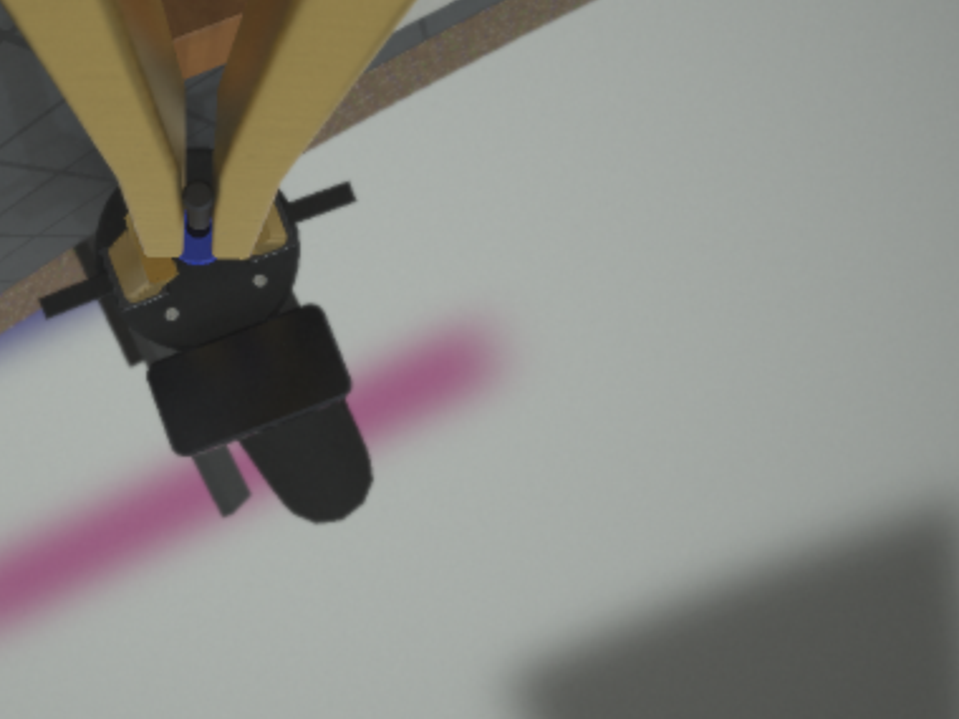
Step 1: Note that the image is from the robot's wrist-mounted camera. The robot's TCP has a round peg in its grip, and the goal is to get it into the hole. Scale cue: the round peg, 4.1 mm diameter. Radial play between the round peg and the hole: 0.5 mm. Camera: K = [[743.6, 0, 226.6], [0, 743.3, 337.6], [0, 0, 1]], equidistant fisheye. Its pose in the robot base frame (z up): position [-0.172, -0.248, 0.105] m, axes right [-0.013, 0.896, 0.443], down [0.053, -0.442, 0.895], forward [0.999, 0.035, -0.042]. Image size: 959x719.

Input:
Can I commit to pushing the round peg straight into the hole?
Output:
Yes. It's lined up and straight, so slide it straight in.

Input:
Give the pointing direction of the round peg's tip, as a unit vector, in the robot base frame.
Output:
[0.99, 0.04, -0.13]

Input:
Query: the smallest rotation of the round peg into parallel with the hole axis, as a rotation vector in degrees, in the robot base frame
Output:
[0, 0, 0]

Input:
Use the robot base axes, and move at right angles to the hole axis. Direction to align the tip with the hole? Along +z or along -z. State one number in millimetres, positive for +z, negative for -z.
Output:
-0.2

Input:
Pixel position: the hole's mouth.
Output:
(198, 225)

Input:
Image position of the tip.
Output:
(199, 218)

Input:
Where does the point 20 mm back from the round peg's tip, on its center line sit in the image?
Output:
(198, 207)

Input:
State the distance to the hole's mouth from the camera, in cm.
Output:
14.9 cm

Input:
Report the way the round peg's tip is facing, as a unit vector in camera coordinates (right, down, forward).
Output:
[-0.03, -0.08, 1.00]

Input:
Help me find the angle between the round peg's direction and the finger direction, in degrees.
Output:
20

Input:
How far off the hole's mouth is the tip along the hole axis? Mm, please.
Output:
Unclear from nearly end-on: about 6 to 22 mm. A look from the side would settle it.

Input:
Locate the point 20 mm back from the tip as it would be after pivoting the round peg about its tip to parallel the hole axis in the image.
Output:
(199, 207)

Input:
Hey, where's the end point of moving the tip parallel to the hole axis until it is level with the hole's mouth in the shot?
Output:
(199, 226)
